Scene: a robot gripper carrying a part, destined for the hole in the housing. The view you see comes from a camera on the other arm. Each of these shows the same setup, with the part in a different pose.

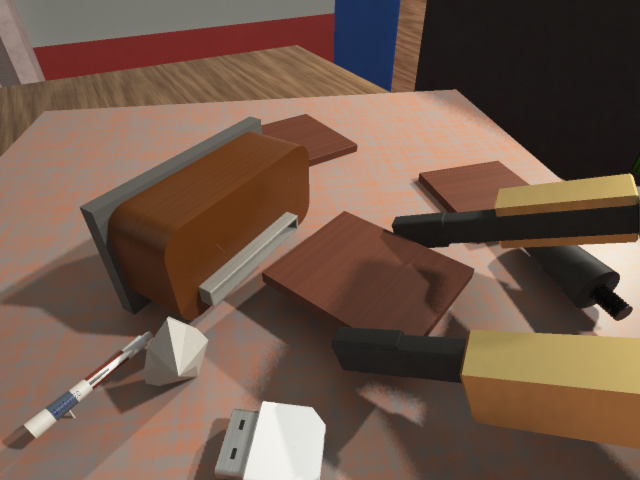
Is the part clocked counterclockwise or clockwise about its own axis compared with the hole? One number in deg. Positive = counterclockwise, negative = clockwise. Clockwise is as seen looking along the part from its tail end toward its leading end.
0
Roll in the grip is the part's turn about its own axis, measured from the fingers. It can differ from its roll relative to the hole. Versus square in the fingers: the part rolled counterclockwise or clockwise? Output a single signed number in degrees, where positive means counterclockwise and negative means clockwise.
0
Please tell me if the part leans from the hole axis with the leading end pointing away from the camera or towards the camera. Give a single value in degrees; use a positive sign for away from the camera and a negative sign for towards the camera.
5
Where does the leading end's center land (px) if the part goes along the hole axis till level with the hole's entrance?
(285, 235)
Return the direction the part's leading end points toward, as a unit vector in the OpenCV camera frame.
[-0.78, -0.39, 0.49]
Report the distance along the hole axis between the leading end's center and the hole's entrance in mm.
14 mm

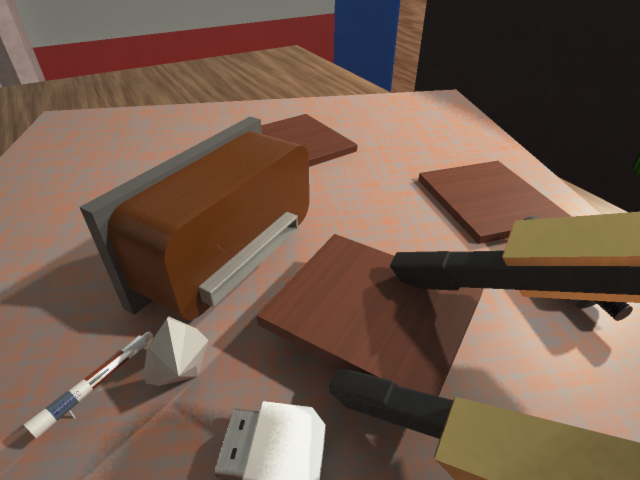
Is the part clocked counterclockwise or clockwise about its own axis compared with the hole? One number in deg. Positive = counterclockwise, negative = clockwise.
0
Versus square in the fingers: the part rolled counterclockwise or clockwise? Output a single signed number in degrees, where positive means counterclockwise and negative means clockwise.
-15
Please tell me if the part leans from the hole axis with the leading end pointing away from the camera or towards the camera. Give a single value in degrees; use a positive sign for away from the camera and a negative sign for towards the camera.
0
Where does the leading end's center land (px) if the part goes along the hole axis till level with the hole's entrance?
(259, 257)
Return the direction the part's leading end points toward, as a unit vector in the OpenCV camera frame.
[-0.85, -0.33, 0.41]
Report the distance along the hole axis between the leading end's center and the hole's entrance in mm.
26 mm

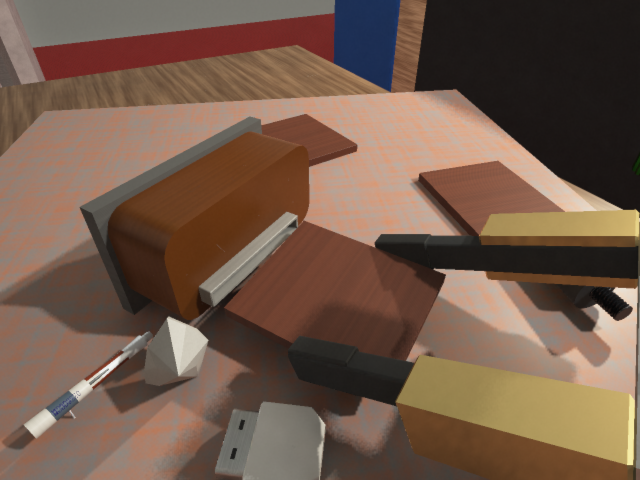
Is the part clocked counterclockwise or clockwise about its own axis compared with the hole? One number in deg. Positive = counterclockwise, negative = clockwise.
5
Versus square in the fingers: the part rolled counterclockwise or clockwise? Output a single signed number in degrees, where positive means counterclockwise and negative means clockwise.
5
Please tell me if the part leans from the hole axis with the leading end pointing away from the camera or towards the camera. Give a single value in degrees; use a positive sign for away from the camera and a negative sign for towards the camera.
-2
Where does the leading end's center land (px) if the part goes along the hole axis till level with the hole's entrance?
(256, 258)
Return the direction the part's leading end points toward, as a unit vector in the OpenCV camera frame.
[-0.86, -0.34, 0.37]
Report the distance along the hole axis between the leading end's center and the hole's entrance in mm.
8 mm

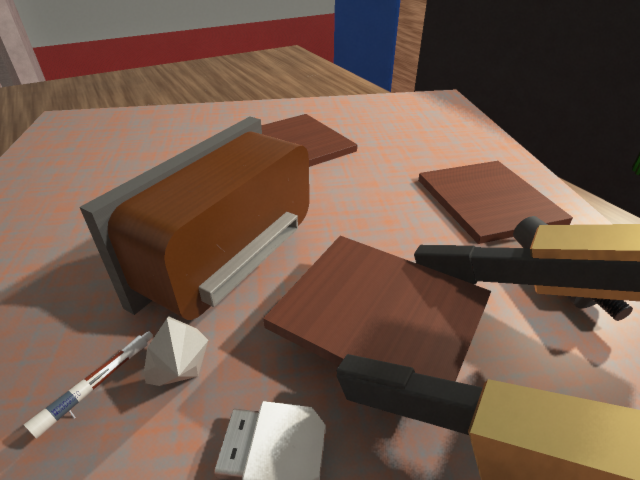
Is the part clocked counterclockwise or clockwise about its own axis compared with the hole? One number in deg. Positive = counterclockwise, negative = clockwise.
0
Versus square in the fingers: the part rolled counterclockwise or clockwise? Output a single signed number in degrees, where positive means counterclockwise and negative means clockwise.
0
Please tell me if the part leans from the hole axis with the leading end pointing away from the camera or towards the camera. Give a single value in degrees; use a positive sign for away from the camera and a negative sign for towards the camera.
0
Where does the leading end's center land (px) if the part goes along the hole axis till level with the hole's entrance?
(259, 257)
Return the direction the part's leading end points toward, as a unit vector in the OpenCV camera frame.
[-0.85, -0.32, 0.41]
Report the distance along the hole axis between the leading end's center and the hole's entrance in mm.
29 mm

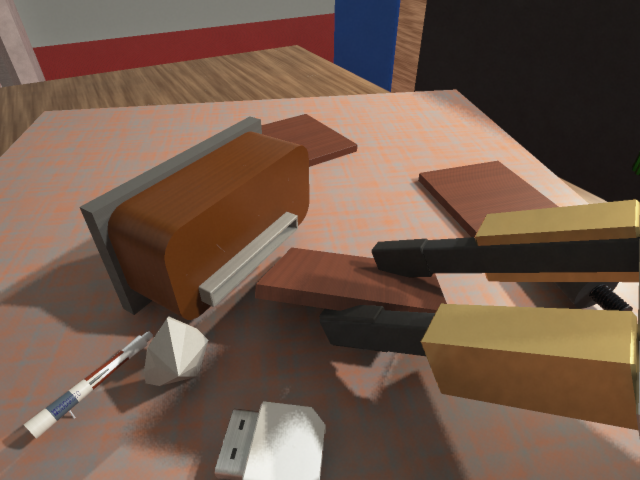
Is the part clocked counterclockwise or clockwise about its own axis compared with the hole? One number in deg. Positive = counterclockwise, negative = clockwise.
-26
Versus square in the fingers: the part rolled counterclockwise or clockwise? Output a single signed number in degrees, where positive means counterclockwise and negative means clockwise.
-26
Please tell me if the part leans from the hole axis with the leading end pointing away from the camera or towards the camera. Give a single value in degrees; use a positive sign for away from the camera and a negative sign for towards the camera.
-15
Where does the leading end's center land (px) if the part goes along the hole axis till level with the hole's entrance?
(256, 260)
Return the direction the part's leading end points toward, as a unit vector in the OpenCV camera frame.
[-0.98, -0.13, 0.13]
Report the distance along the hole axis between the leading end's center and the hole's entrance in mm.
13 mm

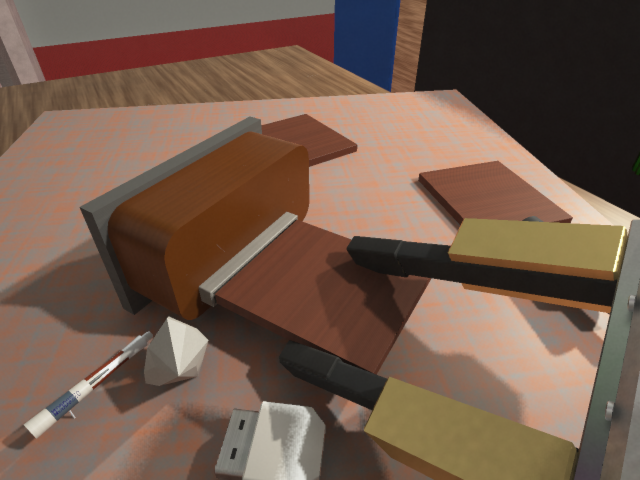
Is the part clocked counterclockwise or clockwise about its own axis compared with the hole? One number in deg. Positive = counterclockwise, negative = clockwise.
0
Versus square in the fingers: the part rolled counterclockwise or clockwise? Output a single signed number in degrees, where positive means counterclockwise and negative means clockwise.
-18
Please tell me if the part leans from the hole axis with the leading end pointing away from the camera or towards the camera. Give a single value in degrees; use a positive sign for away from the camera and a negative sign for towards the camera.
0
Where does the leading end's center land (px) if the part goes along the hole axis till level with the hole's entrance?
(259, 257)
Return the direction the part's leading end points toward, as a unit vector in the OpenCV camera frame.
[-0.85, -0.32, 0.41]
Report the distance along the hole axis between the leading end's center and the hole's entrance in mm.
1 mm

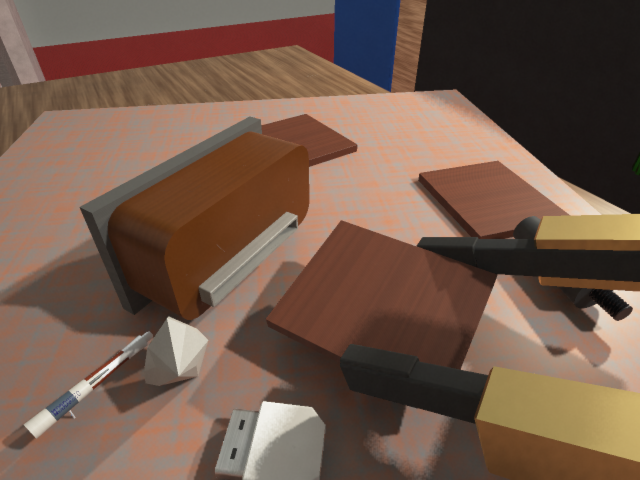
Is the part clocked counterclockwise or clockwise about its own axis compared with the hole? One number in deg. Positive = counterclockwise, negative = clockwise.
10
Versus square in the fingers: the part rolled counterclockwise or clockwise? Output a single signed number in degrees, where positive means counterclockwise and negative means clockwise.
10
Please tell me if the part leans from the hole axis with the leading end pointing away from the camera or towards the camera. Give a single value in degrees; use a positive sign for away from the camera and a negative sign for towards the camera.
0
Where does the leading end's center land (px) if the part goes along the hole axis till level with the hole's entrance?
(260, 249)
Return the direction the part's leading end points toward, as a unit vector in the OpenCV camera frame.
[-0.85, -0.32, 0.41]
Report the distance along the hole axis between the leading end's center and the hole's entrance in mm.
29 mm

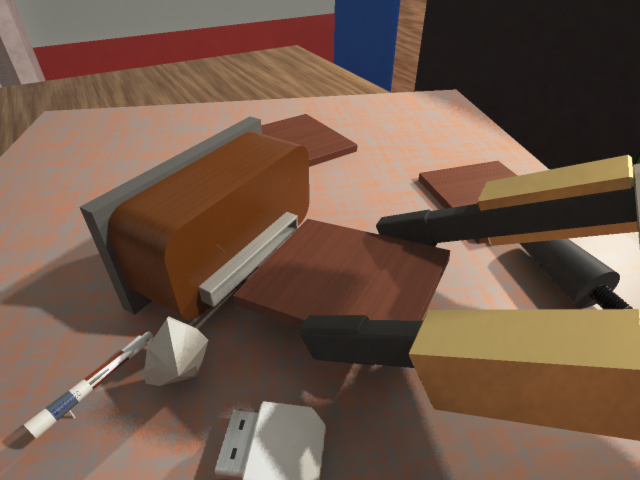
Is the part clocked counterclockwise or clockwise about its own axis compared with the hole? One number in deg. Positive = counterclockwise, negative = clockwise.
0
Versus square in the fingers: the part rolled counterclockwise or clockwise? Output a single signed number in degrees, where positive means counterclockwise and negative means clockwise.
0
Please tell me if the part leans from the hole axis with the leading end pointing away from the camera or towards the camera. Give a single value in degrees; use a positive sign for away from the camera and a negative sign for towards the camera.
3
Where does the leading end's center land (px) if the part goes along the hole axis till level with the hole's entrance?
(263, 252)
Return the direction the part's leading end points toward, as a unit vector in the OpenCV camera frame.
[-0.87, -0.21, 0.44]
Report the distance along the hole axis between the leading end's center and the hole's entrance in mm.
8 mm
